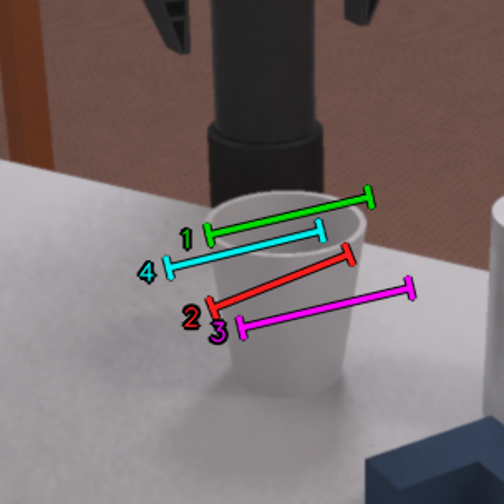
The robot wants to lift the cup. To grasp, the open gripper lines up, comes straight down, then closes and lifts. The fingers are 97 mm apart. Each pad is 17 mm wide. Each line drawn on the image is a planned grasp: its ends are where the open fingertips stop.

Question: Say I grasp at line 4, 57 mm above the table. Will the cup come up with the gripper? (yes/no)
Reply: no
